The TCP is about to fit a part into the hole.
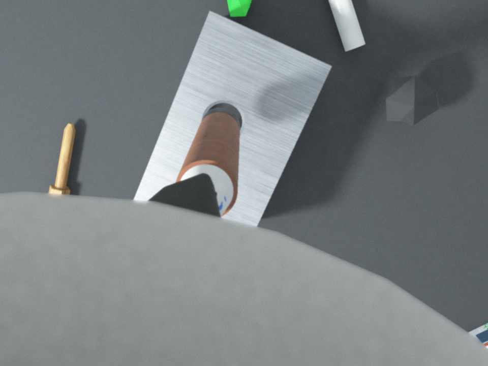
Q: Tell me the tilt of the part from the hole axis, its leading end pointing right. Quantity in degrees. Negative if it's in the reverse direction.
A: -2
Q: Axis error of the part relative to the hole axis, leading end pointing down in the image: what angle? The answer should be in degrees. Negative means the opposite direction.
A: -5
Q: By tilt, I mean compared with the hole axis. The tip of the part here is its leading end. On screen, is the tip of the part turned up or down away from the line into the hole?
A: up
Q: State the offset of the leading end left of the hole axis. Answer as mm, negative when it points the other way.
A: -0.3
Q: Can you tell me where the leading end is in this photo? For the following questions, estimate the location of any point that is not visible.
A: (220, 126)
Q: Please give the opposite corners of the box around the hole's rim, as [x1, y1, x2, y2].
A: [204, 103, 242, 140]
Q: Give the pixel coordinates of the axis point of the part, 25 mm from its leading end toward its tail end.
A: (217, 138)
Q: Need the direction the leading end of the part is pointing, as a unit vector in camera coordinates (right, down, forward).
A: [0.00, -0.30, 0.95]
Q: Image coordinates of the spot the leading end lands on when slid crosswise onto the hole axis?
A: (219, 127)
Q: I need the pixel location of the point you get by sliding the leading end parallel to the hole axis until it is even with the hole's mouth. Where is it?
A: (223, 121)
